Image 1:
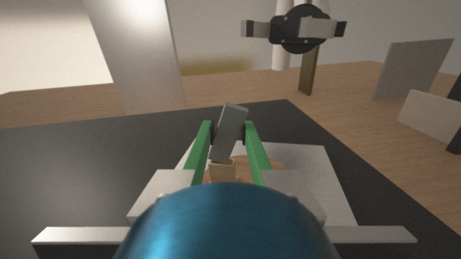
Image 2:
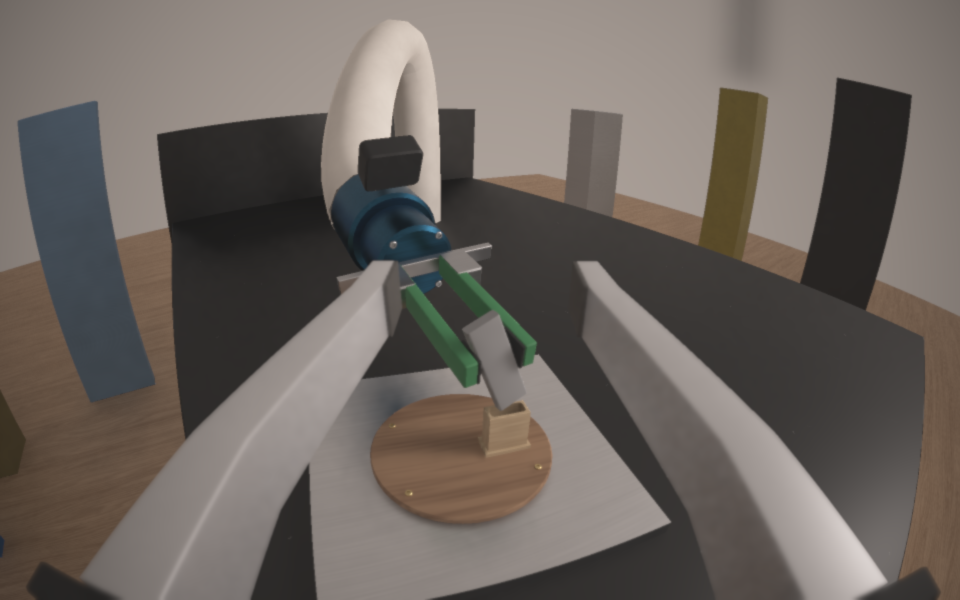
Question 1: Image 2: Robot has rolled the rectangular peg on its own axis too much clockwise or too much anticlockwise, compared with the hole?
anticlockwise
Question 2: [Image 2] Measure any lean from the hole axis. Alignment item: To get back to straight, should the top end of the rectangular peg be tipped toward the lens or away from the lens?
The top end should be tipped 9° away from the lens.
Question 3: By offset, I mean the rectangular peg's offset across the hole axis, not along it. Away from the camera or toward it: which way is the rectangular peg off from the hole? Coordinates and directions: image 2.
away
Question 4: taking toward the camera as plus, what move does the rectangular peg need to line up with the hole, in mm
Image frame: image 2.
+3.8 mm
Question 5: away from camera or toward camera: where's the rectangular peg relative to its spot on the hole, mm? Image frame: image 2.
away from camera, 3.8 mm
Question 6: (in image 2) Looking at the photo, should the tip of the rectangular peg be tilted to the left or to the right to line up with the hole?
To the left.
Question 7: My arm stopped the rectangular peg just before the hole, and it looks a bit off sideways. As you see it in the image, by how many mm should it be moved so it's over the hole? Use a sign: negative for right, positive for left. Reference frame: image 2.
+1.8 mm
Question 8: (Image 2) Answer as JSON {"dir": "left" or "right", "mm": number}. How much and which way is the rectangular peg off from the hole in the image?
{"dir": "right", "mm": 1.8}
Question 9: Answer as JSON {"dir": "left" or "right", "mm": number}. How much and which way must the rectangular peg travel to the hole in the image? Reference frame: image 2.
{"dir": "left", "mm": 1.8}
